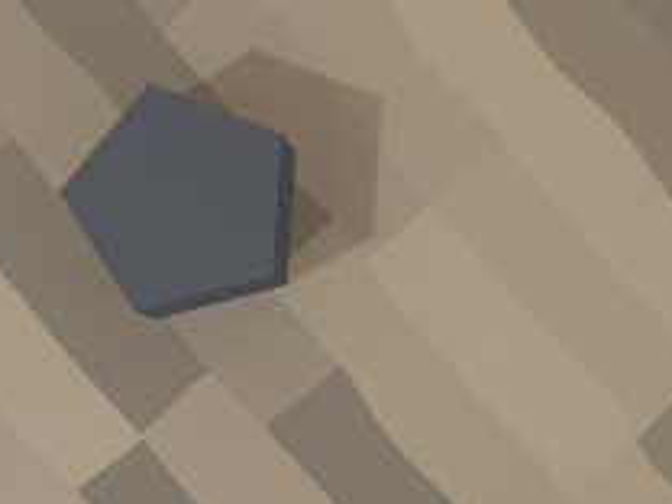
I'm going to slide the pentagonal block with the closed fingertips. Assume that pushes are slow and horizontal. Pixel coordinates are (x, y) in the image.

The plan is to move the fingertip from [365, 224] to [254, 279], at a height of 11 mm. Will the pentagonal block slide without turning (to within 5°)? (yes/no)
no
